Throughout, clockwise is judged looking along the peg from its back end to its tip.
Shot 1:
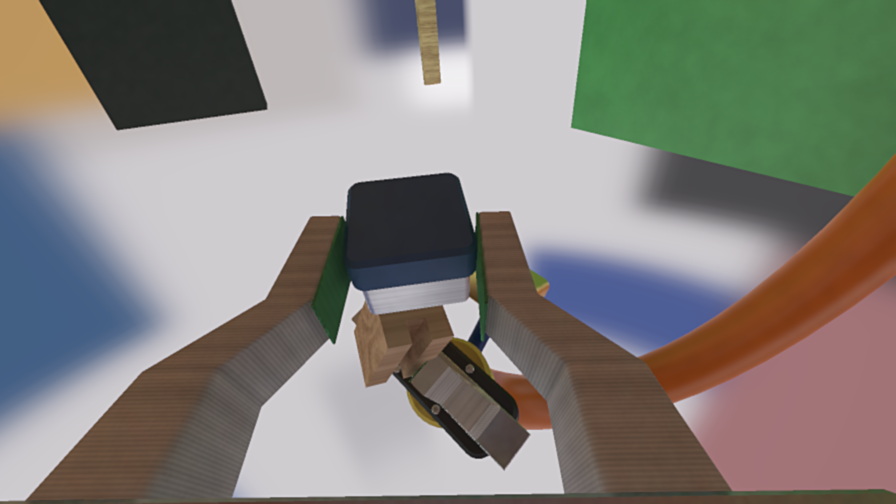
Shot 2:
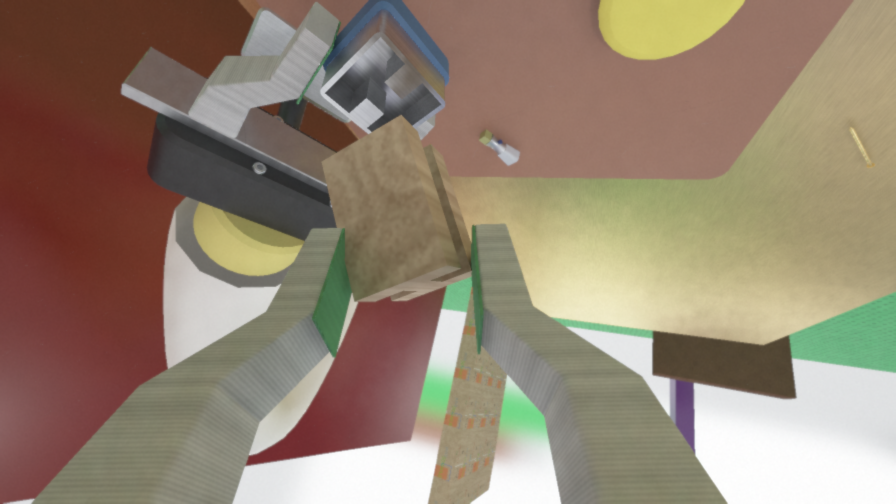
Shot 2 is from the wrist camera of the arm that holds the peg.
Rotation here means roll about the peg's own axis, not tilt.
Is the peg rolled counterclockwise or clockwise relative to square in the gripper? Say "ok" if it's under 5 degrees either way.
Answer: counterclockwise
